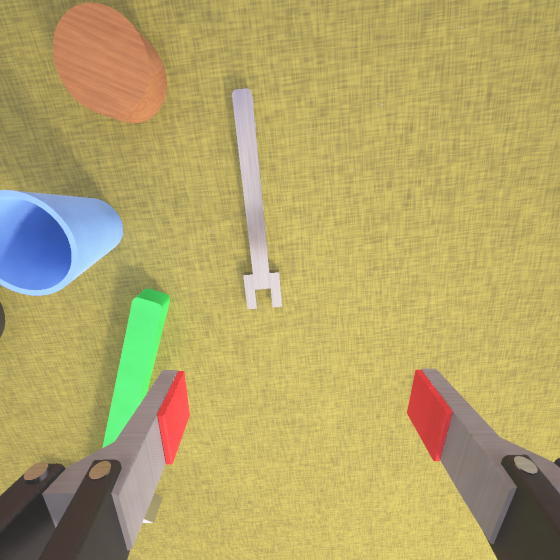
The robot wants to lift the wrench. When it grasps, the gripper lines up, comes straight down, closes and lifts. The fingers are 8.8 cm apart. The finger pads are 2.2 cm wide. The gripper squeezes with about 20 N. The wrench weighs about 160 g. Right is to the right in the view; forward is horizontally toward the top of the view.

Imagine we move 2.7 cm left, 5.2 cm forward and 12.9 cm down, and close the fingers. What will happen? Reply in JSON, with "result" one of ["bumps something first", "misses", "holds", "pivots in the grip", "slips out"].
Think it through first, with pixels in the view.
Open fingertips: (192, 214) and (310, 215)
Their height above the table: 1.4 cm
Way in: clear.
Between the pads: nothing. They close 0.6 cm short of it.
Answer: {"result": "misses"}

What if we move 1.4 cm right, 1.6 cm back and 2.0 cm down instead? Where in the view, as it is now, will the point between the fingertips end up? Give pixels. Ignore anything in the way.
(325, 389)

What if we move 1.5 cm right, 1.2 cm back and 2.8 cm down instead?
(325, 372)

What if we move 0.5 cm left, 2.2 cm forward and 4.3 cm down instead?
(284, 297)

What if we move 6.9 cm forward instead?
(304, 215)
